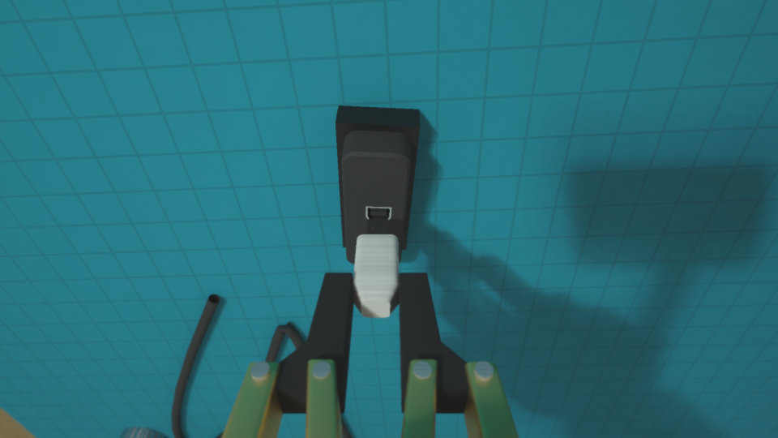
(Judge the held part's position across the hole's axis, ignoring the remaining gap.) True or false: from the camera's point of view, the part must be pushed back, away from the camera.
True

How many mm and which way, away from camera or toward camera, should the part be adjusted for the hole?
1.3 mm away from the camera.

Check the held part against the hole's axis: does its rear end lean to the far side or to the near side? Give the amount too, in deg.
10° to the near side

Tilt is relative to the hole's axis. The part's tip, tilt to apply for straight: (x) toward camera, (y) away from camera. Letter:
x

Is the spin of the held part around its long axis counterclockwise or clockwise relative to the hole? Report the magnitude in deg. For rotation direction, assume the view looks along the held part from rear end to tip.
2° counterclockwise
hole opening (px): (378, 215)
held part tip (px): (378, 226)
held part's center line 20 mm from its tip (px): (377, 262)
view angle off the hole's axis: 47°
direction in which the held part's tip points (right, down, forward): [0.00, -0.61, 0.79]
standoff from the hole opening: 7.0 mm
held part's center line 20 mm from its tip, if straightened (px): (376, 268)
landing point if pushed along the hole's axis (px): (378, 212)
